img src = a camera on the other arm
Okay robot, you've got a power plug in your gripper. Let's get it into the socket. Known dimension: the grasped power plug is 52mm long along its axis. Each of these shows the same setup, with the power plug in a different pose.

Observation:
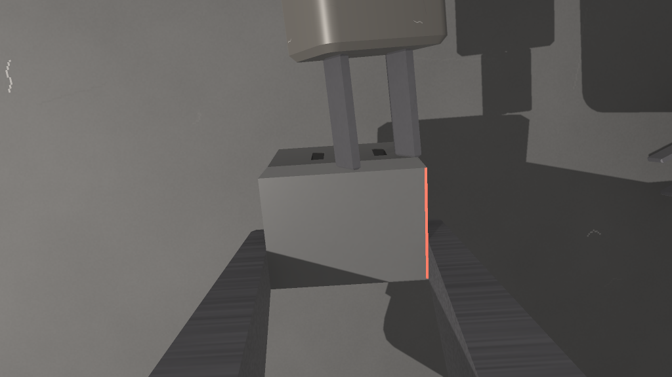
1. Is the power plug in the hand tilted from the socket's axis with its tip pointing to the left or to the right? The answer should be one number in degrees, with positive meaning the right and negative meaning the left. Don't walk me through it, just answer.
+3
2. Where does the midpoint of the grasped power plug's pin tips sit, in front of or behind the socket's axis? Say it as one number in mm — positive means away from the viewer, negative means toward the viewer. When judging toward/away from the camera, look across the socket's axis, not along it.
-12.4
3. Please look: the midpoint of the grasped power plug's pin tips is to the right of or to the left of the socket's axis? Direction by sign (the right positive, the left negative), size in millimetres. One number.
+5.8
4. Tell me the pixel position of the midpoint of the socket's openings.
[348, 153]
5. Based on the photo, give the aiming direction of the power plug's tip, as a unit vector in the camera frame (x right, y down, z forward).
[0.12, 0.97, 0.20]

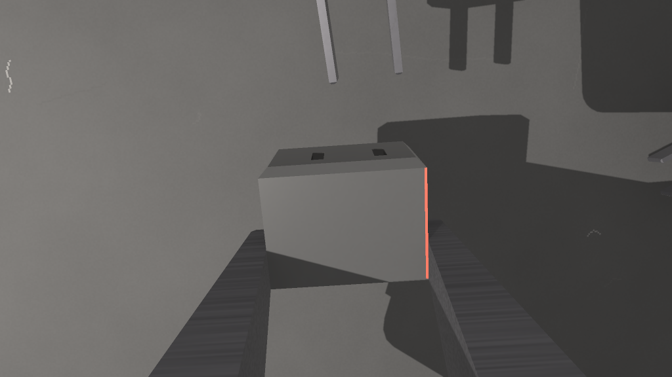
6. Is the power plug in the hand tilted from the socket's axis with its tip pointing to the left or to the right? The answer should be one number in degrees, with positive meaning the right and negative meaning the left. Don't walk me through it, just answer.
+5
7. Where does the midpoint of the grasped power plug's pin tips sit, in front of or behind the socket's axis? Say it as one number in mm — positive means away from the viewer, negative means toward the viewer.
+0.3
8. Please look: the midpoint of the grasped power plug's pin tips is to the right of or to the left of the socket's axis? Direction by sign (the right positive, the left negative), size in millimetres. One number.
+4.4
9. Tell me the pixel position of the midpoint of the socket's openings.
[348, 153]
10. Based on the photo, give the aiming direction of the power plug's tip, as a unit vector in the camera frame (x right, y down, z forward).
[0.15, 0.93, 0.34]

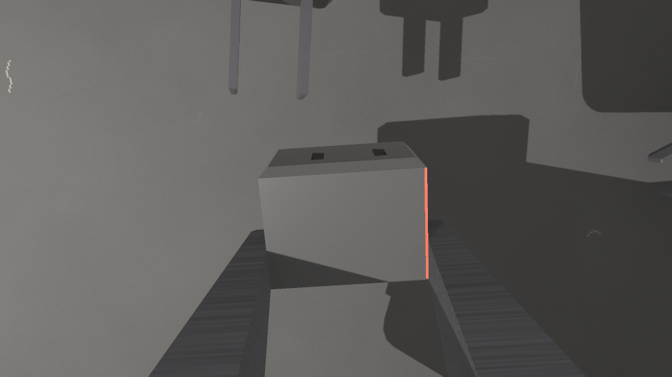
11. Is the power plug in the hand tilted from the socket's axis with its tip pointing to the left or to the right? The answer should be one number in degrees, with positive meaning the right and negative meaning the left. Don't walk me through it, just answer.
-8
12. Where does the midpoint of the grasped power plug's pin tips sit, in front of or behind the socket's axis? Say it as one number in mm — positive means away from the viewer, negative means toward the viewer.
-5.6
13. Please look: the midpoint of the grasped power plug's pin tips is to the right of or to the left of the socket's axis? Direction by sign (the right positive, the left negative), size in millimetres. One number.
-14.8
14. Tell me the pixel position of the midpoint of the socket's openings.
[348, 153]
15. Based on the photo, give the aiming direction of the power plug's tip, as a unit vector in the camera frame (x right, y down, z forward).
[-0.05, 1.00, 0.07]

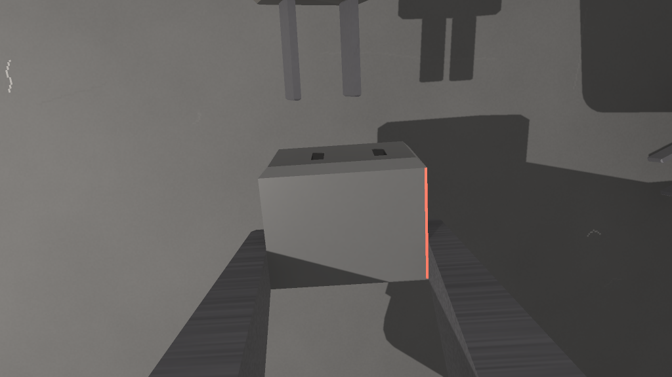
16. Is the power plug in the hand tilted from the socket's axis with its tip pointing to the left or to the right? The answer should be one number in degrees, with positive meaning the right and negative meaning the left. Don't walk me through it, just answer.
-1
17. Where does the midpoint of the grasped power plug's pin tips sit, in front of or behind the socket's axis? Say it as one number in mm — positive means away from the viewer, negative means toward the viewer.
+1.8
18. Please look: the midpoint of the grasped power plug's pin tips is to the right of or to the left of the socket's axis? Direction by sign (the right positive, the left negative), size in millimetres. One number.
-4.4
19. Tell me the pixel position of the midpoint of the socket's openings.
[348, 153]
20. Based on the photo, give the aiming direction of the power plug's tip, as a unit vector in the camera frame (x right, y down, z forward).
[0.05, 0.97, 0.24]

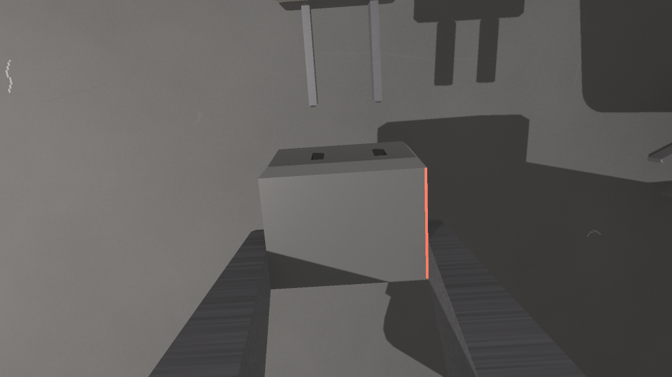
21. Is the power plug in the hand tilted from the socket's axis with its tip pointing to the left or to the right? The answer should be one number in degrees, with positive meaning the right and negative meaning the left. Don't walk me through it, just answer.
0
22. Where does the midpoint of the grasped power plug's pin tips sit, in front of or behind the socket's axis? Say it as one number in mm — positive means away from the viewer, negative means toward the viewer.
0.0
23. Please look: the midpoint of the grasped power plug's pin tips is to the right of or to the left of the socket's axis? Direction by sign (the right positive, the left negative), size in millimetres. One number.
0.0
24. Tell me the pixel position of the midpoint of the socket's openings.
[348, 153]
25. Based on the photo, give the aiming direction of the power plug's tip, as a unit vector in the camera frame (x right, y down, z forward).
[0.07, 0.96, 0.27]

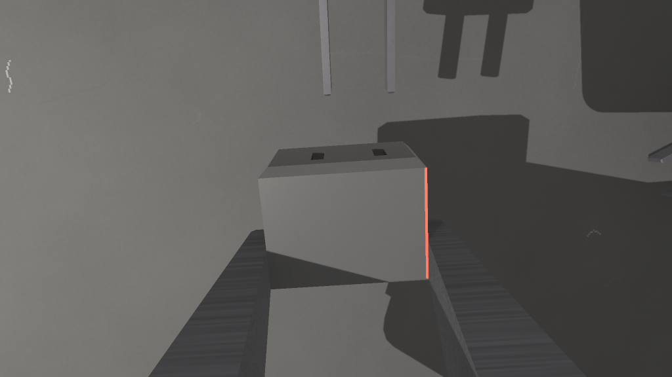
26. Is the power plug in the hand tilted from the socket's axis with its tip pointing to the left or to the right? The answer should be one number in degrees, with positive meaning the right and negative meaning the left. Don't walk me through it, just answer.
-1
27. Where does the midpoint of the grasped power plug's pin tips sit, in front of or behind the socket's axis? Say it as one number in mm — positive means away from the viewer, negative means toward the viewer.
+3.1
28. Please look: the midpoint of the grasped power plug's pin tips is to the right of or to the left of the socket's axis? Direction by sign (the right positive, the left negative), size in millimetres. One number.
+2.8
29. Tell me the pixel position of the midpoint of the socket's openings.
[348, 153]
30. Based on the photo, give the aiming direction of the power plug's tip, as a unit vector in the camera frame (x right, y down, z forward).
[0.04, 0.94, 0.35]
